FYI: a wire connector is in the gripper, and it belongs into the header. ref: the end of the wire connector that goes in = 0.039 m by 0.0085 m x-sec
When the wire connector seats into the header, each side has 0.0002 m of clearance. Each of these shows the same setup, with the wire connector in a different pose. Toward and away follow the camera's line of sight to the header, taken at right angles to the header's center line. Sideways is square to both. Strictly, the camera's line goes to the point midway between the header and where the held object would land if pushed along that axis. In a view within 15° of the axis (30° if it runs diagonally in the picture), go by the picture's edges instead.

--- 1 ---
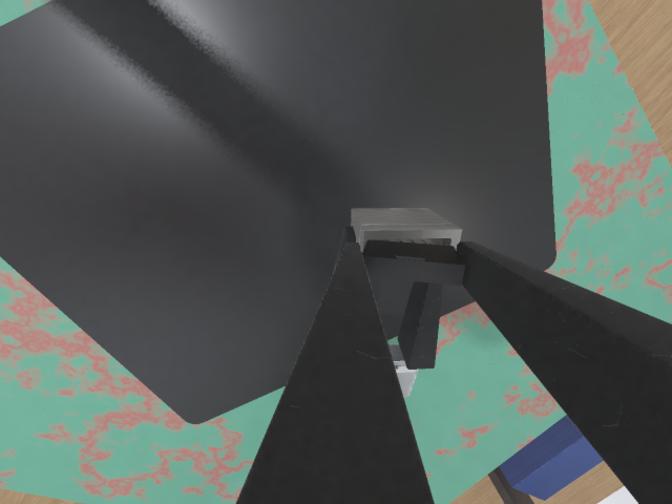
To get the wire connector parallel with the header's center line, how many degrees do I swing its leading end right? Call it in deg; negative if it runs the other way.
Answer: -19
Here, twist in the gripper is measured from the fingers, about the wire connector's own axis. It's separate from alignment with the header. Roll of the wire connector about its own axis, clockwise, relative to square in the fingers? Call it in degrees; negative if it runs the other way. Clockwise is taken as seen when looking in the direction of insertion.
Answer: 0
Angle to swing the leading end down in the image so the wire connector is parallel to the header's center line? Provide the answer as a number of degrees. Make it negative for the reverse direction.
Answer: 0
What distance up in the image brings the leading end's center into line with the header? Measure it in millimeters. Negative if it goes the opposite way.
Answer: -0.9
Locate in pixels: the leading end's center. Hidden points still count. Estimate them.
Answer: (408, 250)
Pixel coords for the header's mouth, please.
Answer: (411, 247)
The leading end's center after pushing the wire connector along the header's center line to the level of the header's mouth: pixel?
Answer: (404, 245)

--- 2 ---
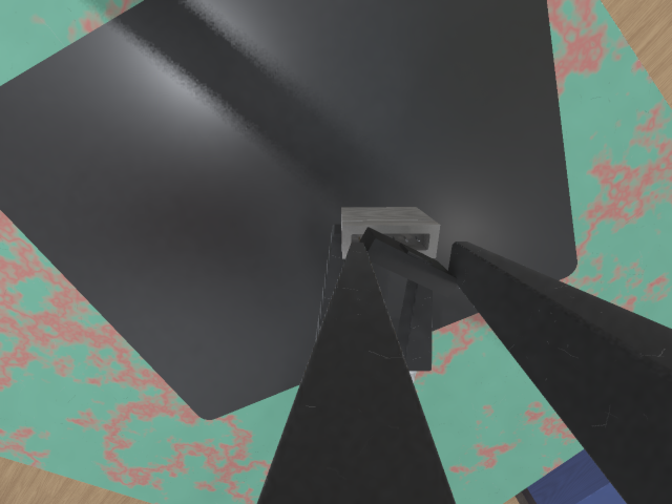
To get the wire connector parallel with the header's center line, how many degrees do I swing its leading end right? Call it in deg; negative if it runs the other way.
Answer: 3
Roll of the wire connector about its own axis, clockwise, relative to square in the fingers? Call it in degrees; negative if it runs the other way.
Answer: 28
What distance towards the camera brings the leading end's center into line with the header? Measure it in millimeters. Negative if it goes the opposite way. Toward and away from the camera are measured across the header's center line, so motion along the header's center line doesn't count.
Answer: 2.1
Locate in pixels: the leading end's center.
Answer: (399, 251)
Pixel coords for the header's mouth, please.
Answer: (390, 242)
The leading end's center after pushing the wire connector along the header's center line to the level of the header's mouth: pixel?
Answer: (394, 244)

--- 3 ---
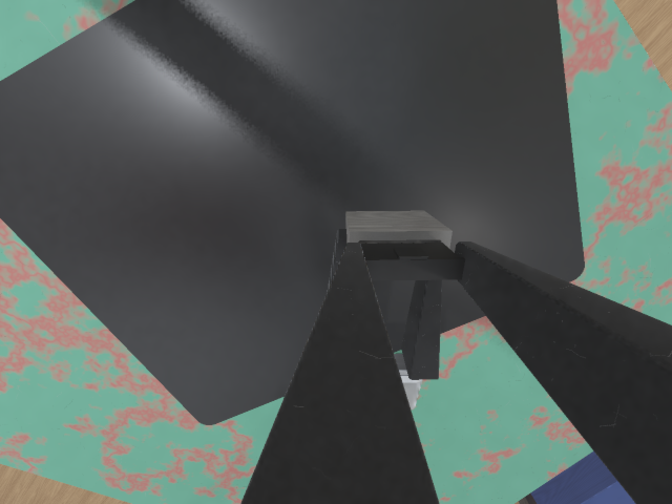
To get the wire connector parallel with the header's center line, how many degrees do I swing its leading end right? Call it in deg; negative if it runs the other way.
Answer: 0
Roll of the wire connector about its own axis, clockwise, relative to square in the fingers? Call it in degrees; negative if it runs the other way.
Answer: 0
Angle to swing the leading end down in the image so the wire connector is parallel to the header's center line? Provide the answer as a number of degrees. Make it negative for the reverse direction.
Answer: 0
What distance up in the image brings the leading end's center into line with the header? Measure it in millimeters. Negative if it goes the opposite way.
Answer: 0.0
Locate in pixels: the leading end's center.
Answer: (400, 251)
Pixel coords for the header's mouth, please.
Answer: (399, 249)
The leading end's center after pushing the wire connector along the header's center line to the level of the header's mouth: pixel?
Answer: (399, 249)

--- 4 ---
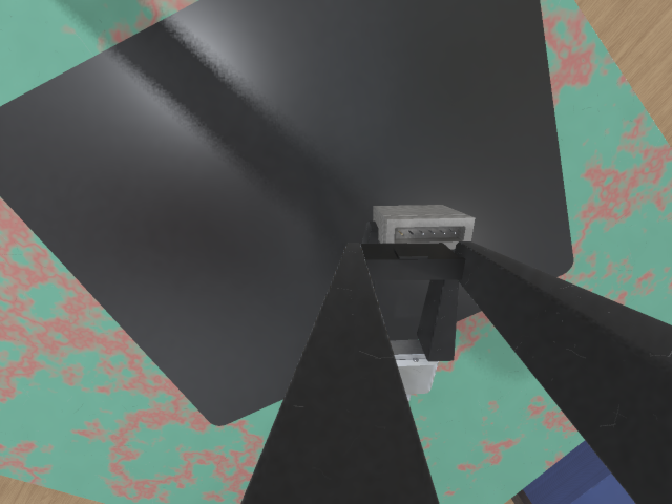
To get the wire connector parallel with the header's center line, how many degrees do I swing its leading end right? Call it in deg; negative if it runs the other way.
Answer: -2
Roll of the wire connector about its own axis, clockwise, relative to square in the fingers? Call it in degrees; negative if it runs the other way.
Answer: 0
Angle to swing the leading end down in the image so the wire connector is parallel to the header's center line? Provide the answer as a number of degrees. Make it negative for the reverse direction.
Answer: 2
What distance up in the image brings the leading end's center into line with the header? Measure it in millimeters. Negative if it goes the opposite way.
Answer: 1.2
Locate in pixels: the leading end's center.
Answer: (401, 251)
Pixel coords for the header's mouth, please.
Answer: (429, 234)
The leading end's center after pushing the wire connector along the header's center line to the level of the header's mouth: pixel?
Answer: (389, 237)

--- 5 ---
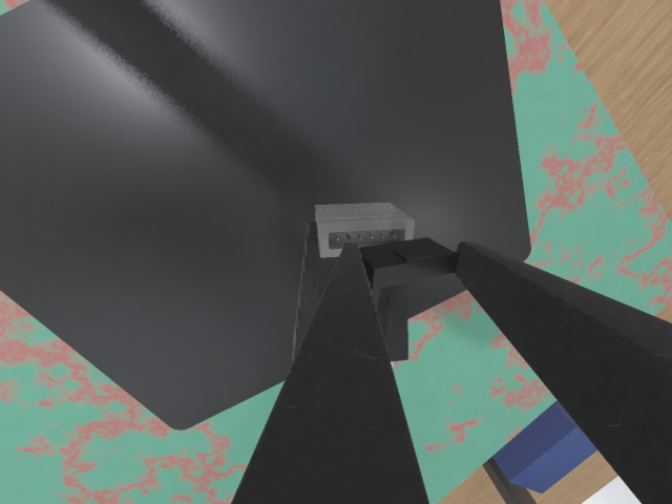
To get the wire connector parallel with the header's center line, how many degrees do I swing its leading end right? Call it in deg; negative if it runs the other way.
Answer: 13
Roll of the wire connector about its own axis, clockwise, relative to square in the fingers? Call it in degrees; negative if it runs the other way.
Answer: 1
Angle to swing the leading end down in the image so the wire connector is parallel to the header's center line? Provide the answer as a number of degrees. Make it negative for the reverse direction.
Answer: 2
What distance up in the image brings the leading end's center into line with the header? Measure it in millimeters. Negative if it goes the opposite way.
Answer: 1.0
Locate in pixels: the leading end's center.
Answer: (391, 250)
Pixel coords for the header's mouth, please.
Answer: (367, 239)
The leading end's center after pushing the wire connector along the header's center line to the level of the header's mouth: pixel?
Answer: (383, 240)

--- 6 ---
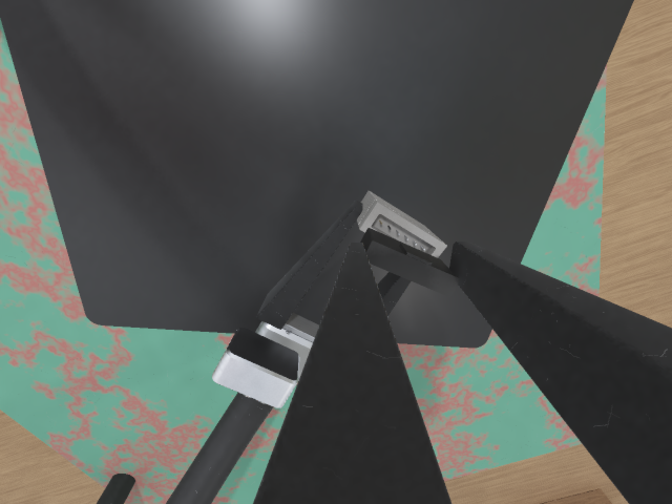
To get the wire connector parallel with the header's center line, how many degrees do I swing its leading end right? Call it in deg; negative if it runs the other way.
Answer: 0
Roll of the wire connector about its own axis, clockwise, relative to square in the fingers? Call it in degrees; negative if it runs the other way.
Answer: 25
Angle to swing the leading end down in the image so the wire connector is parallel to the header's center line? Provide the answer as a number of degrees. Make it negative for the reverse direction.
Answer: 0
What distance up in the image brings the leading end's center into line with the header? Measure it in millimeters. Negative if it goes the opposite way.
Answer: -2.1
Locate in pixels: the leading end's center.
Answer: (401, 251)
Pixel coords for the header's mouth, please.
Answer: (404, 237)
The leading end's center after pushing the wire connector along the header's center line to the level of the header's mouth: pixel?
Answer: (390, 234)

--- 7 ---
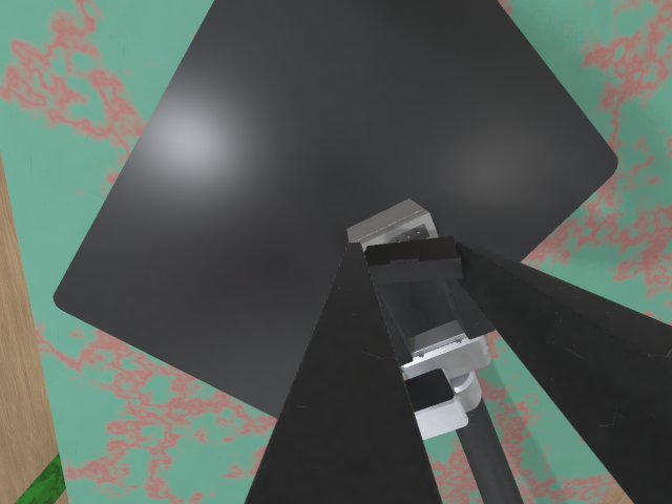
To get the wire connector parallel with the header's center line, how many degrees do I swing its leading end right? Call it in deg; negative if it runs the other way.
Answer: -16
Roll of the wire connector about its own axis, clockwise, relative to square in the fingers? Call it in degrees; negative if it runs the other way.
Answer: -15
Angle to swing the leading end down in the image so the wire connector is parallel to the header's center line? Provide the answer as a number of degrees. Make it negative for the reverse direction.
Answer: 8
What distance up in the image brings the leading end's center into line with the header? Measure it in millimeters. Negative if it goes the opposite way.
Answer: -7.9
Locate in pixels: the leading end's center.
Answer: (408, 248)
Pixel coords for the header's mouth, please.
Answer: (394, 244)
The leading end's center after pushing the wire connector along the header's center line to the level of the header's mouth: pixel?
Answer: (396, 231)
